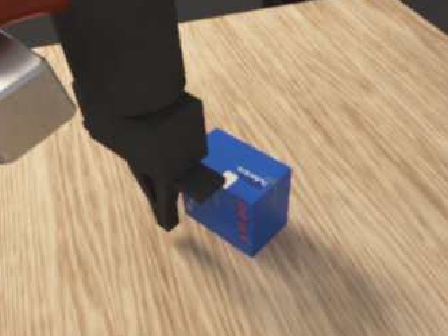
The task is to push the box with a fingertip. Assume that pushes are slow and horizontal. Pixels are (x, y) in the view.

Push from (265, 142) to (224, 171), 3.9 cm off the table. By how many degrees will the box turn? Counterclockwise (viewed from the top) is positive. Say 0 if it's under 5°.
16
